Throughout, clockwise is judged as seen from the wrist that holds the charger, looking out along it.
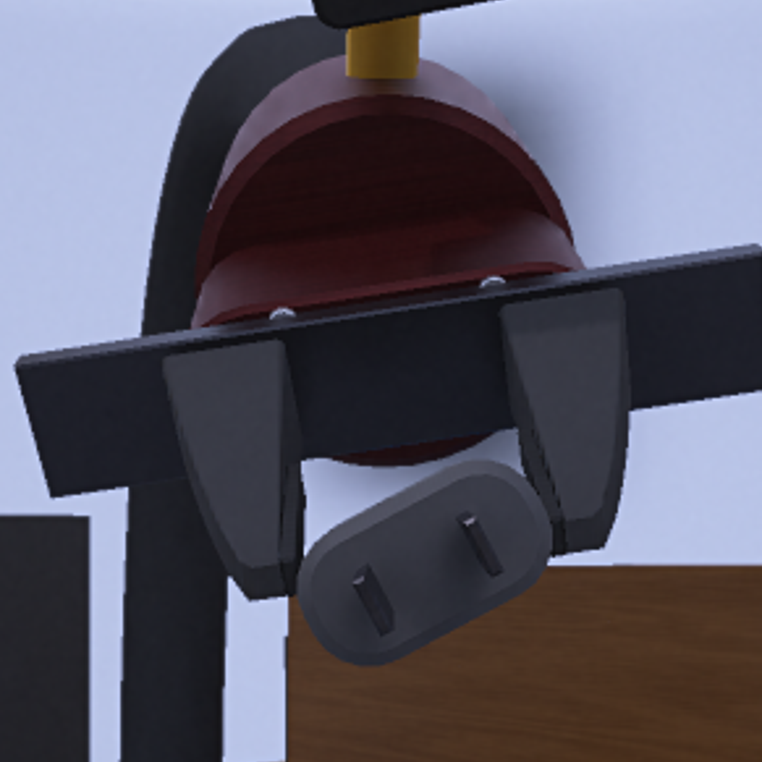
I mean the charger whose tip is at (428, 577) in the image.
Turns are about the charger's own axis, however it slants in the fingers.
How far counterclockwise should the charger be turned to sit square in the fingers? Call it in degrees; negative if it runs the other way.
19
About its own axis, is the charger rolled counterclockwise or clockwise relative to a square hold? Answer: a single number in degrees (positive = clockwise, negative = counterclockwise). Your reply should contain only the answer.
19
